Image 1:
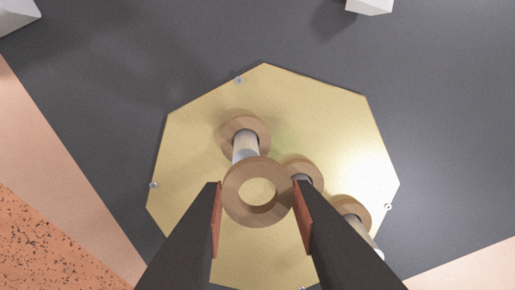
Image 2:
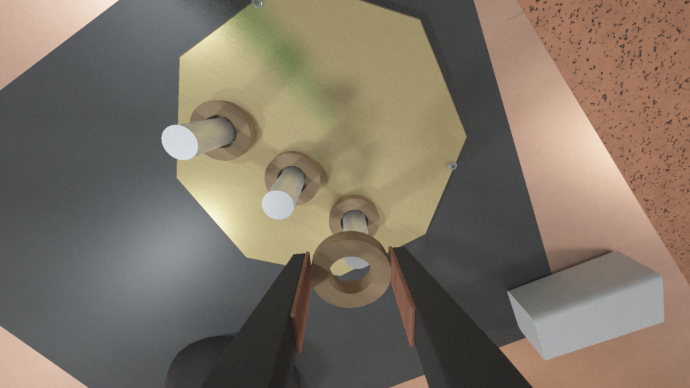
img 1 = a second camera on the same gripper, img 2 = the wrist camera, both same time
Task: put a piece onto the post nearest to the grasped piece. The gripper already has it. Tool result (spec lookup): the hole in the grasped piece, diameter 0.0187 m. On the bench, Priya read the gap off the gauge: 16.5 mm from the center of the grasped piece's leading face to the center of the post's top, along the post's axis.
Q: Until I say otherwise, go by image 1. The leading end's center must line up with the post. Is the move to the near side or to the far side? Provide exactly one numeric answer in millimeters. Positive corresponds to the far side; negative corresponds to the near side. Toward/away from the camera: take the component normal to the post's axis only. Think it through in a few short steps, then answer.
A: Image 1: leading end at [256, 188], post at [246, 161]
Image 2: leading end at [350, 264], post at [358, 256]
Let g be the gap along the axis, d the offset away from image 1's camera, and s the offset to the right in image 1
s ≈ 4.2 mm
In image 1 it looks 13.1 mm out along the axis: 0.34 g + 0.94 d - 0.04 s = 13.1
In image 2 it looks 2.8 mm out along the axis: 0.58 g - 0.82 d = 2.8
Solving: g = 16.4 mm, d = 8.2 mm
Answer: -8.2
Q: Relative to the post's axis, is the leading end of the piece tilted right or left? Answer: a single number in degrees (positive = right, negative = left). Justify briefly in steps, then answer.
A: Leading end at [256, 188]
10 mm back along its center line: [258, 198]
If it were straight, that would be at [257, 197]
The difference has a component of 0.1 px right
At about 2.2 px/mm, that's 0.1 / 2.2 = 0.0 mm
Its tail end leans asin(0.0 / 10) = 0° that way
Answer: 0
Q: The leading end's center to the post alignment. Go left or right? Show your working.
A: Leading end at [256, 188], post at [246, 161]
Gap along the axis ≈ 16.5 mm
Pushed straight on, it lands at [255, 175]
Its miss has a component of 7.9 px right
Scale that way ≈ 1.86 px/mm
Offset = 7.9 / 1.86 = 4.2 mm
Answer: Left
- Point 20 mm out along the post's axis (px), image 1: [247, 176]
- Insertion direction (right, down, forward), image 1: [-0.04, -0.27, 0.96]
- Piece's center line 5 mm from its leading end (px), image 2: [350, 271]
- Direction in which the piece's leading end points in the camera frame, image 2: [-0.01, -0.34, 0.94]
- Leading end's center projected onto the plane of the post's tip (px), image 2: [348, 244]
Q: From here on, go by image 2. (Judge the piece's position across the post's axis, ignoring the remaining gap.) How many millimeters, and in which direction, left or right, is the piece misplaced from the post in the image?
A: 4.5 mm, left
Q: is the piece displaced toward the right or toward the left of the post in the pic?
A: toward the left
